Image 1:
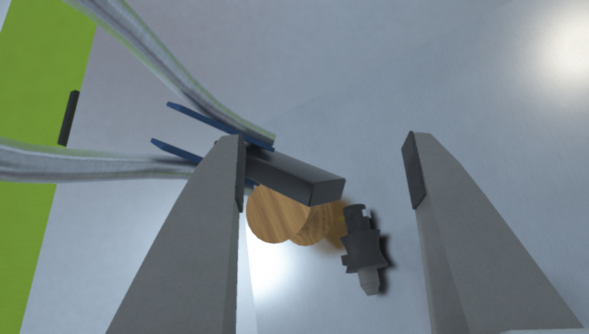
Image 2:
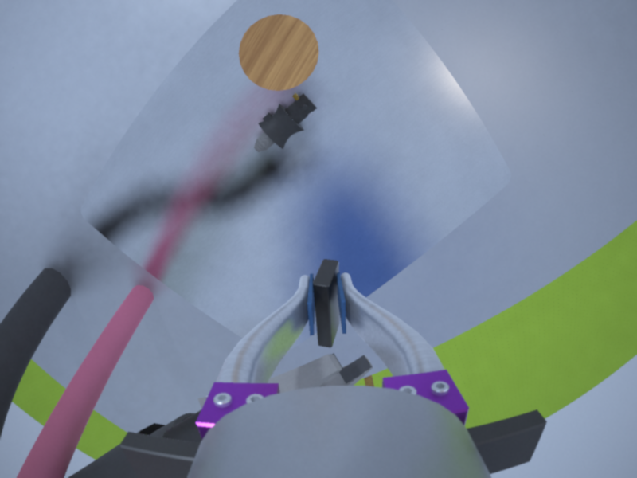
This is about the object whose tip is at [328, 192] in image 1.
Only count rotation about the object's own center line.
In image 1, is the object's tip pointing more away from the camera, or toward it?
Toward

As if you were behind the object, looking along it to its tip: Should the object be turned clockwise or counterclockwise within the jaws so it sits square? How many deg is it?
Counterclockwise, 17°

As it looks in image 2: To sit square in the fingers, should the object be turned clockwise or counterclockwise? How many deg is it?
Counterclockwise, 17°

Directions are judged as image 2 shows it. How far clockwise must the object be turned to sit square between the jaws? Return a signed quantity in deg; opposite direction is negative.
-17
